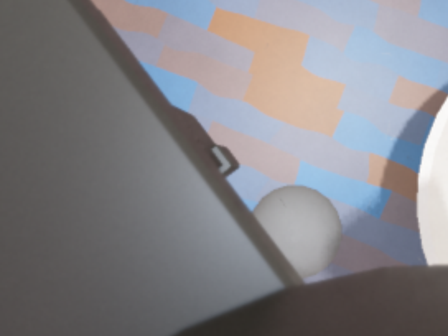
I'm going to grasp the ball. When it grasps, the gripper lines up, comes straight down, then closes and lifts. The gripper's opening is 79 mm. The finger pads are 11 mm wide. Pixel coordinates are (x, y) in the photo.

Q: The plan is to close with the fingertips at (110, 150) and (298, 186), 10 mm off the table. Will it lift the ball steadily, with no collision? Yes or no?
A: No
